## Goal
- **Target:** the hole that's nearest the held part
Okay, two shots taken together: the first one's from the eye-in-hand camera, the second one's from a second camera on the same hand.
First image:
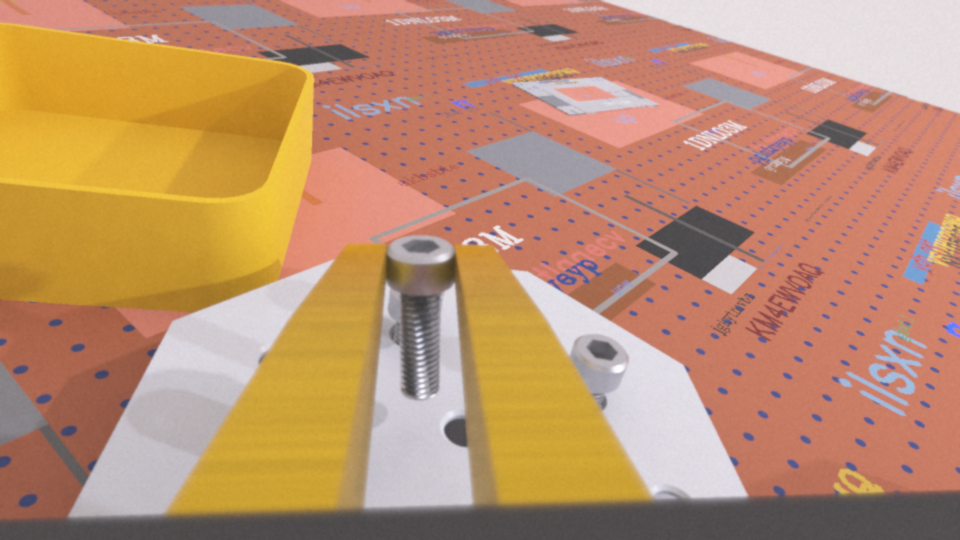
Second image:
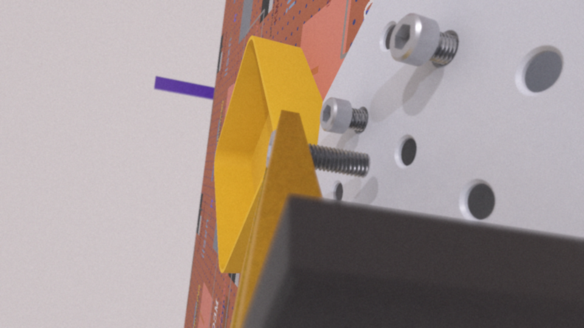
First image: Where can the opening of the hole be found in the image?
(465, 427)

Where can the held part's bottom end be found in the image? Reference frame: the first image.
(419, 389)

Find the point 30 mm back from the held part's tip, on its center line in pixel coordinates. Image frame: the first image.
(420, 250)

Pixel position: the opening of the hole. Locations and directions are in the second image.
(405, 151)

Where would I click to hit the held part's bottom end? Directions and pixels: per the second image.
(365, 165)

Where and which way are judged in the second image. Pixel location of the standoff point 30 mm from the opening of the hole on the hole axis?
(315, 136)

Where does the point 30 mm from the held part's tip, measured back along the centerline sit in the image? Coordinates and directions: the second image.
(272, 149)

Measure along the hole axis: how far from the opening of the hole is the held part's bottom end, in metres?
0.007 m

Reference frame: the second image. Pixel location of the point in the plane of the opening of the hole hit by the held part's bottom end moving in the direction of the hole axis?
(385, 168)

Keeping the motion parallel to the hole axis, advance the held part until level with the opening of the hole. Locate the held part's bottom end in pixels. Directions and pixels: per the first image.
(415, 415)

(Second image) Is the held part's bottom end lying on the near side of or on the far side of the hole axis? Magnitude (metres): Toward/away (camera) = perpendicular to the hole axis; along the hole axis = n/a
far side, 0.008 m

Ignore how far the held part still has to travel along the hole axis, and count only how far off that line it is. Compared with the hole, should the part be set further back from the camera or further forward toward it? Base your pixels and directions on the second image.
Further forward

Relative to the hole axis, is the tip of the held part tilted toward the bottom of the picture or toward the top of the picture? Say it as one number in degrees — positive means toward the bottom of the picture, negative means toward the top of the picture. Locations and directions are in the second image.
1.2

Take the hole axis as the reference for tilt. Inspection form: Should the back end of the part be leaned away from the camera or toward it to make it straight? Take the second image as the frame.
The back end should be leaned 11.5° toward the camera.
